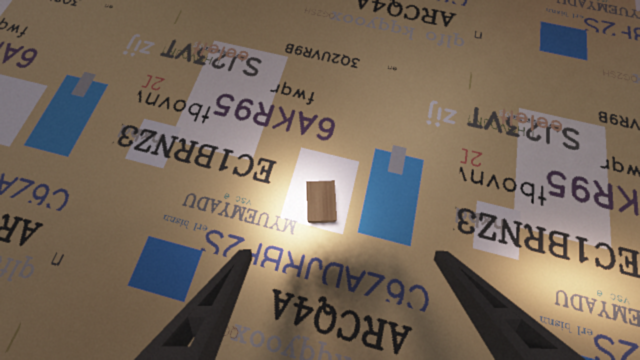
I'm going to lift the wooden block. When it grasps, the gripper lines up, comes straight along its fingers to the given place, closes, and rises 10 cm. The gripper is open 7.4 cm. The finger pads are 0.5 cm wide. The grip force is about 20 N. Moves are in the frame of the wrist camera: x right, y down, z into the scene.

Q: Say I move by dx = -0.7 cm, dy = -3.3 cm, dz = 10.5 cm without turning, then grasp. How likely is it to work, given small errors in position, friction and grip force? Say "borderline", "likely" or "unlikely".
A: likely

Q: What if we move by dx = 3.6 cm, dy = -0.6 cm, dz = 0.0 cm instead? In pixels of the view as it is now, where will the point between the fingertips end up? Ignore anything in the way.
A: (433, 240)

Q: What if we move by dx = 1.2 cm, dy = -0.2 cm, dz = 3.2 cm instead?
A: (360, 232)
